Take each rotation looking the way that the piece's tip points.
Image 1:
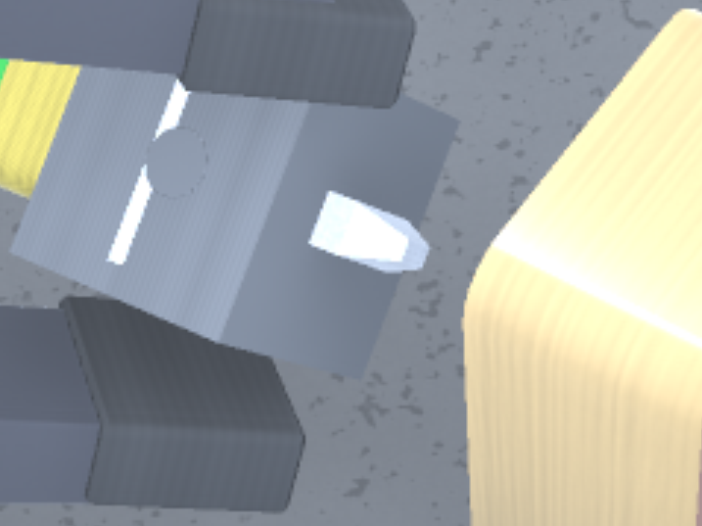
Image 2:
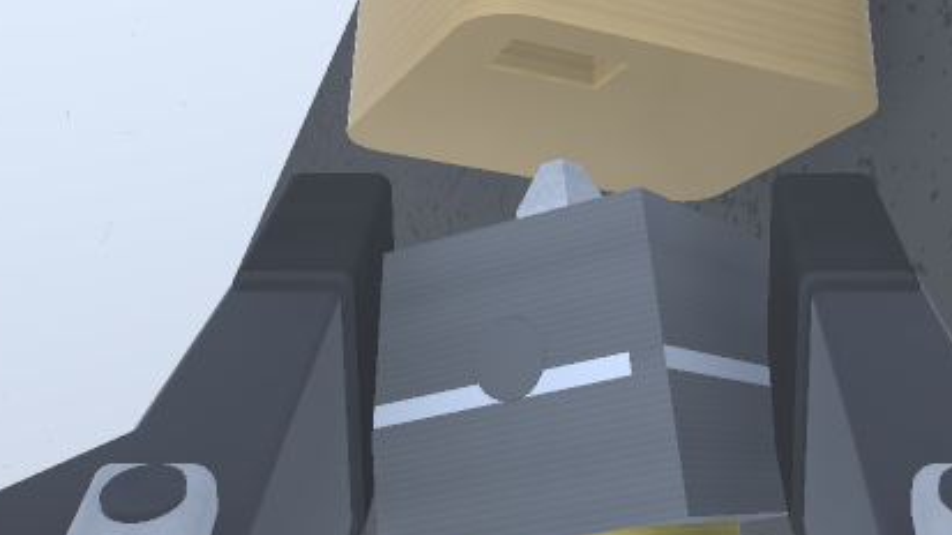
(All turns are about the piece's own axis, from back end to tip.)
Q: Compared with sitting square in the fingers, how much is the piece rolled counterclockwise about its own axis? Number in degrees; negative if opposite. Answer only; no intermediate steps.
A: 26
